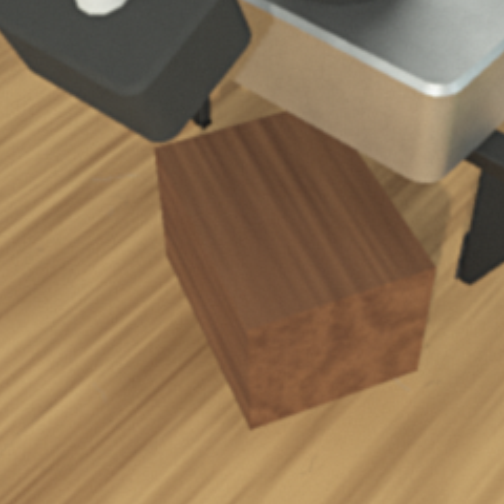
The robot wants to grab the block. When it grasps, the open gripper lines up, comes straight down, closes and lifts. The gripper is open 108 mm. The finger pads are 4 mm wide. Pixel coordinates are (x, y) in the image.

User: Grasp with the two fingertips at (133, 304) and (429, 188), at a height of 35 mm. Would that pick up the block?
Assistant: Yes
